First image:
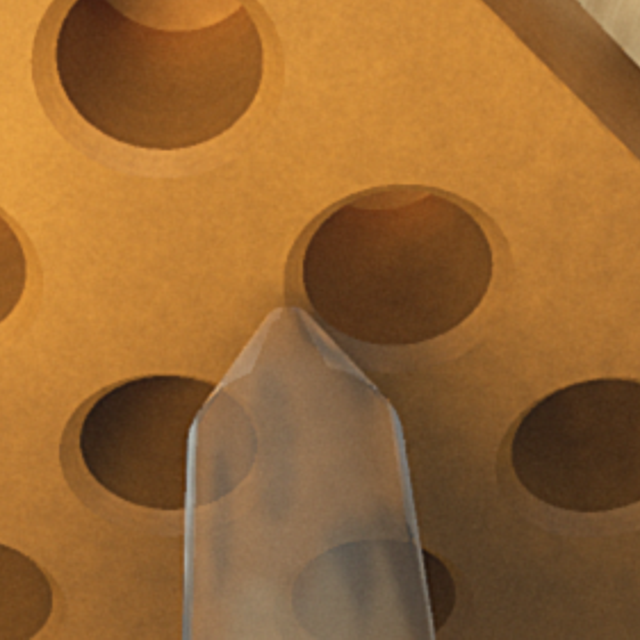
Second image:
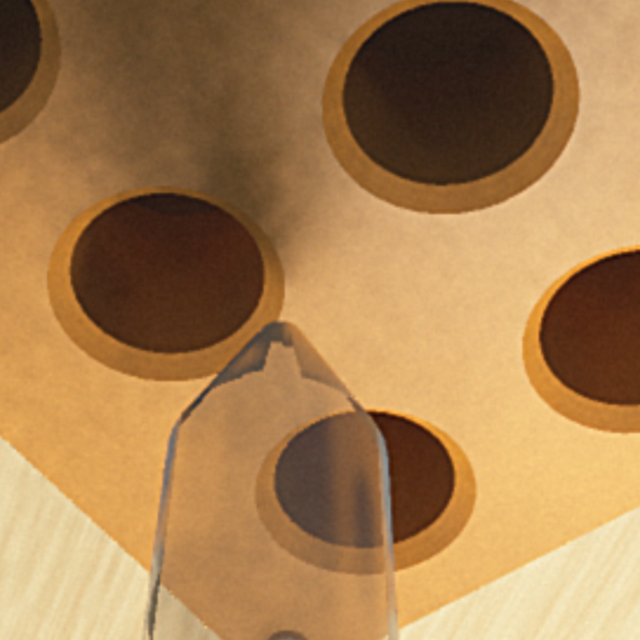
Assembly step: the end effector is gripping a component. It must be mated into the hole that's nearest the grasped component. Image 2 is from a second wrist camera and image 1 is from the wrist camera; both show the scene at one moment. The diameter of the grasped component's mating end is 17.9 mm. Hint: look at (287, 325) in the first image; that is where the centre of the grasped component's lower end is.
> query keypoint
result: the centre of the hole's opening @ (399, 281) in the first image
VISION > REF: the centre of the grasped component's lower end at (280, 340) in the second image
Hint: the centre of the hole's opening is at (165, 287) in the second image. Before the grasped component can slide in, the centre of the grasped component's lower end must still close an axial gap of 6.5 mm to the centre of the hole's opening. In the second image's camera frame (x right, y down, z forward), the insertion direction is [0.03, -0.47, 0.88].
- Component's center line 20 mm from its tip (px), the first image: (297, 482)
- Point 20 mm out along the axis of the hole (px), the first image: (418, 423)
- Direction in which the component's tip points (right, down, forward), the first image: [-0.04, -0.49, 0.87]
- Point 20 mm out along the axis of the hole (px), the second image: (150, 431)
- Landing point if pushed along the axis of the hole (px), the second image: (280, 298)
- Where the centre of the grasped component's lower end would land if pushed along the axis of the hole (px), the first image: (286, 283)
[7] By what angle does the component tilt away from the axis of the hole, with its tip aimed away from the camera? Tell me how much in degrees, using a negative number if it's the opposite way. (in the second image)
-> 1
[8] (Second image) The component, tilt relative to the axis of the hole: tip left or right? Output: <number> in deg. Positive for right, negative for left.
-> 2
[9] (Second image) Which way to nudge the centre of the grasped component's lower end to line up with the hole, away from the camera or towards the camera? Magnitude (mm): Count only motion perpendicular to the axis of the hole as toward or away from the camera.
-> Towards, 0.5 mm
